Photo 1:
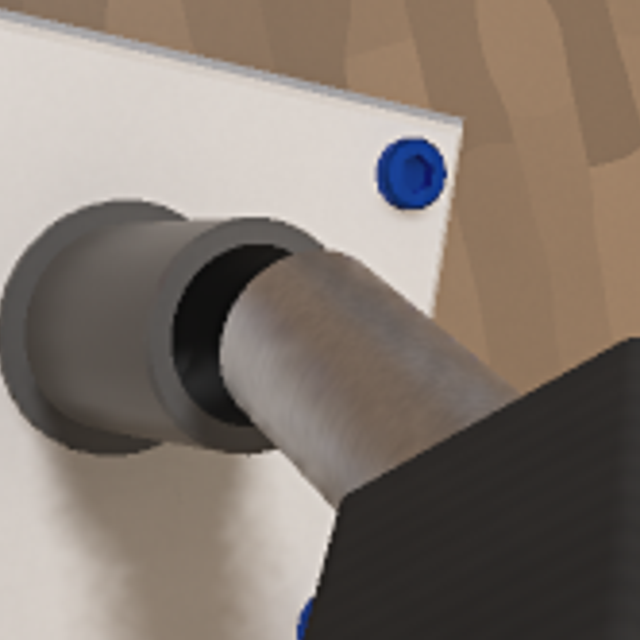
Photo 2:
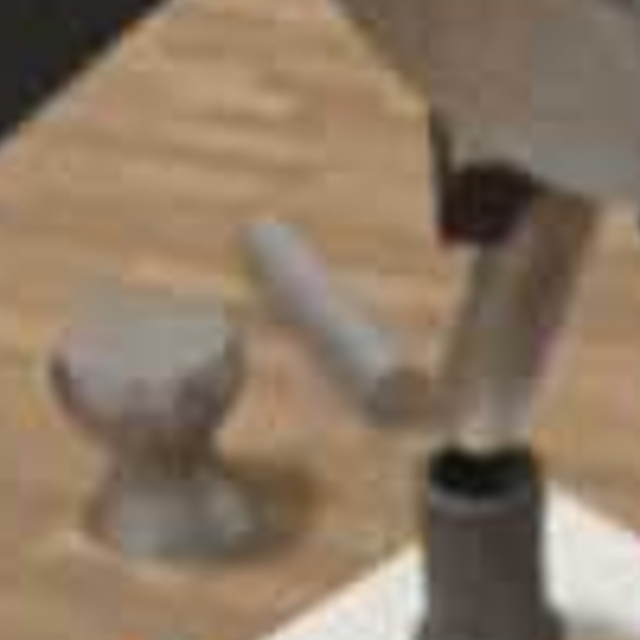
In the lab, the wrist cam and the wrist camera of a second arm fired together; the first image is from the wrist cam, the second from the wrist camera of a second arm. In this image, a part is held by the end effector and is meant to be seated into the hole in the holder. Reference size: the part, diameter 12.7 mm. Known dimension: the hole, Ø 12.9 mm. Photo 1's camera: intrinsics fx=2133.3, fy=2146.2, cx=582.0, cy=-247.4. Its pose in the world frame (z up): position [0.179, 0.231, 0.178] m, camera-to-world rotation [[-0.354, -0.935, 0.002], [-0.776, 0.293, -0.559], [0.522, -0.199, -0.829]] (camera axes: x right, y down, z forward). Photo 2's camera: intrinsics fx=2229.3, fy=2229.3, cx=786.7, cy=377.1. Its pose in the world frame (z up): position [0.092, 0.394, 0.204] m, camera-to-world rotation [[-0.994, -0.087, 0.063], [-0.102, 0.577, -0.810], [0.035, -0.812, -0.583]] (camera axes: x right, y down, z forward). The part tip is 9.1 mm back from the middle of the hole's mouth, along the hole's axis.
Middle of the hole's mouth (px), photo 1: (254, 334)
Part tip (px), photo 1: (306, 337)
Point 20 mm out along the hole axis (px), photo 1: (375, 342)
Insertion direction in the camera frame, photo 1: [-0.52, 0.20, 0.83]
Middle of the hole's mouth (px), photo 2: (479, 469)
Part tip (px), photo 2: (475, 412)
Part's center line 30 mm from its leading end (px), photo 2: (535, 243)
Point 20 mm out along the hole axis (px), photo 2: (471, 340)
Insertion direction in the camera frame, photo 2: [-0.03, 0.81, 0.58]
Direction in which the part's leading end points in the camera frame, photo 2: [-0.32, 0.67, 0.67]
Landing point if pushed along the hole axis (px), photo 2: (479, 469)
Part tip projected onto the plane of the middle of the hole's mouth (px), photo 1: (255, 334)

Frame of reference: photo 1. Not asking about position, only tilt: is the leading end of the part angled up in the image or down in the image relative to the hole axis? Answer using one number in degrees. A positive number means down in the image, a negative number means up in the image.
-19

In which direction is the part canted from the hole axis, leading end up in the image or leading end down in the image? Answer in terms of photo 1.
Up

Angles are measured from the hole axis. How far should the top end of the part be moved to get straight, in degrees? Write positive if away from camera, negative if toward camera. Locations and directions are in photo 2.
+12°

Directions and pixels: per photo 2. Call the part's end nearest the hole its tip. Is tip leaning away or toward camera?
away
